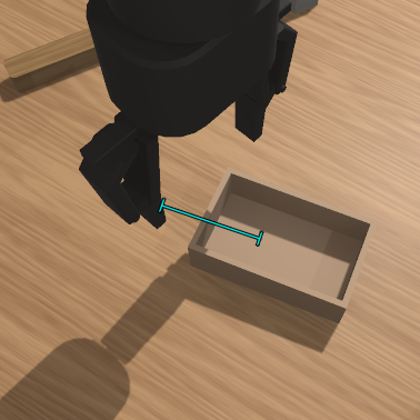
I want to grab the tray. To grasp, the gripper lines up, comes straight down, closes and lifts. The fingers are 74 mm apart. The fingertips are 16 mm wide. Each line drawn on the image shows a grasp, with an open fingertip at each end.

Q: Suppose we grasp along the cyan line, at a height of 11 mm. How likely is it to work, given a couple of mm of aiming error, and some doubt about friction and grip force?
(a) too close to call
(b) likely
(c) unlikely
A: b
